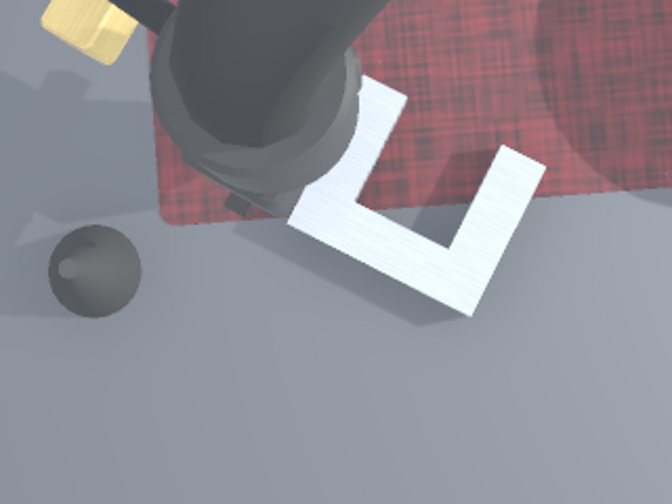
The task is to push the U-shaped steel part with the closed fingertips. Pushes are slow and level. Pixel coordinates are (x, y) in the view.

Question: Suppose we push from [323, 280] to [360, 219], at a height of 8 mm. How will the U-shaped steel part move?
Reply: It slides, and turns clockwise by about 10° (seen from above).
